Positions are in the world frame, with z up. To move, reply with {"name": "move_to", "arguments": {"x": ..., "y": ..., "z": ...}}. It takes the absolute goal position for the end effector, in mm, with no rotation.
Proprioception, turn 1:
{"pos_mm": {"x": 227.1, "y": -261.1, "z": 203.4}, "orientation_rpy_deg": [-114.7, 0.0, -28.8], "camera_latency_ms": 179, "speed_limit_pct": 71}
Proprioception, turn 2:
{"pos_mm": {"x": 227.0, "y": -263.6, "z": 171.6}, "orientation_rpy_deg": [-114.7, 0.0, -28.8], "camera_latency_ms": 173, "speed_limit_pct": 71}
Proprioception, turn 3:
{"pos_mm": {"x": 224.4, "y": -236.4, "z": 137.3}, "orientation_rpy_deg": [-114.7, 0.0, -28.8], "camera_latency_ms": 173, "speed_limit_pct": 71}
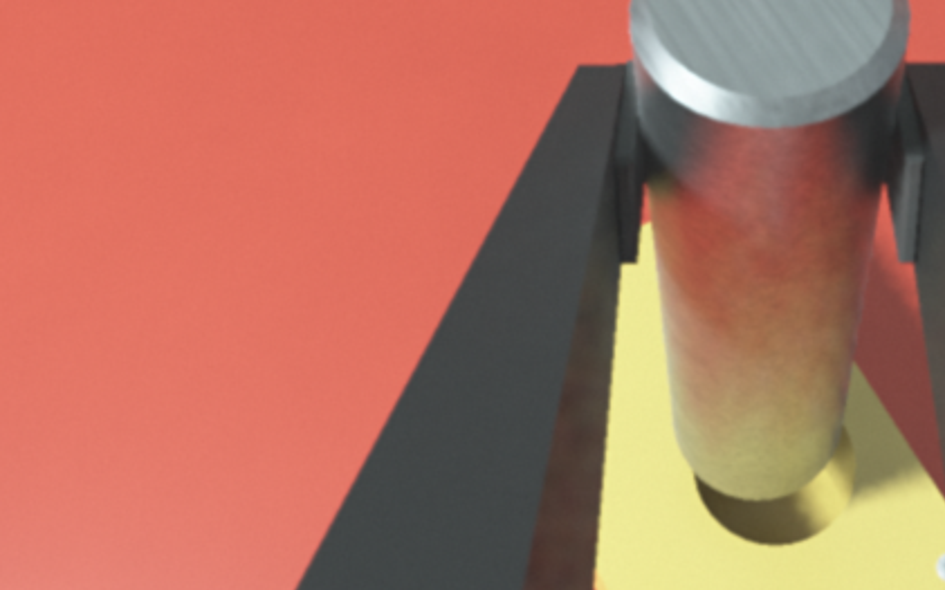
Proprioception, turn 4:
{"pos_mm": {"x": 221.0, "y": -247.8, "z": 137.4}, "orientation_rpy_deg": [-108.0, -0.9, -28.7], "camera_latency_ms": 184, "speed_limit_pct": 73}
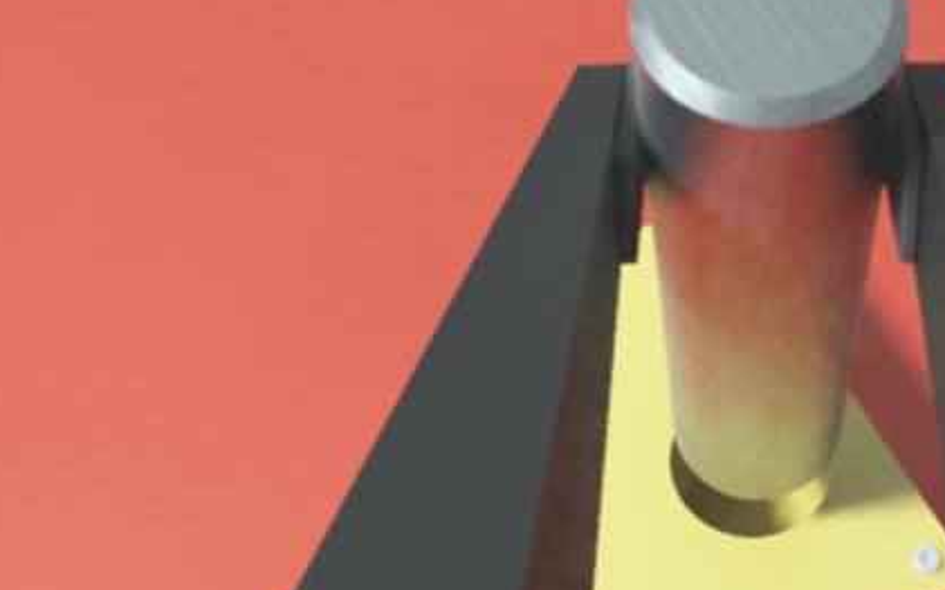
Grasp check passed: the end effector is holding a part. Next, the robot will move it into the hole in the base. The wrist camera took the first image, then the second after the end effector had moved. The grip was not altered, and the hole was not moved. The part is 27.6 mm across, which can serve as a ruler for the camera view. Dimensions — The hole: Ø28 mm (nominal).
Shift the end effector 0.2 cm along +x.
{"name": "move_to", "arguments": {"x": 223.0, "y": -247.8, "z": 137.4}}
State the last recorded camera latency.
184 ms
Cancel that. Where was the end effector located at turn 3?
{"x": 224.4, "y": -236.4, "z": 137.3}
